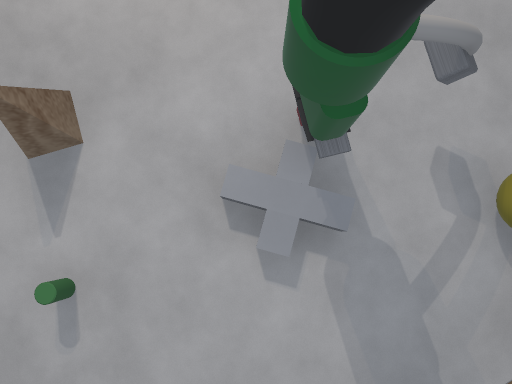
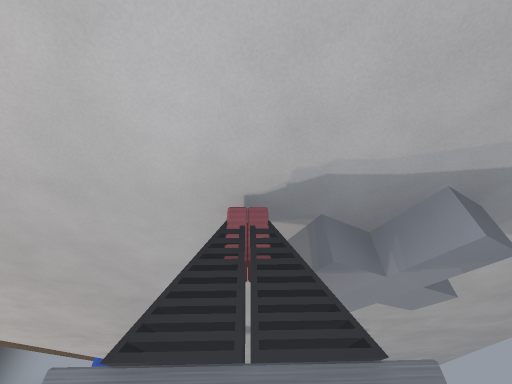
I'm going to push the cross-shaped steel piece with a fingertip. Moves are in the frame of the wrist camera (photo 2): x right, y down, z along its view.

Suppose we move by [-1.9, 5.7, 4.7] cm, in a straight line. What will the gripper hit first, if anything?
Nothing

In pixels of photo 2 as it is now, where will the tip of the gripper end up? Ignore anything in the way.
[220, 301]

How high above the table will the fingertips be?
1.6 cm

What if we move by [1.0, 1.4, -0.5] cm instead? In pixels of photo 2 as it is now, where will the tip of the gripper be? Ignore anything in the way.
[272, 255]

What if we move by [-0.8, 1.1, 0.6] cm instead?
[231, 243]

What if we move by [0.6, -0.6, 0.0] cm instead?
[261, 207]
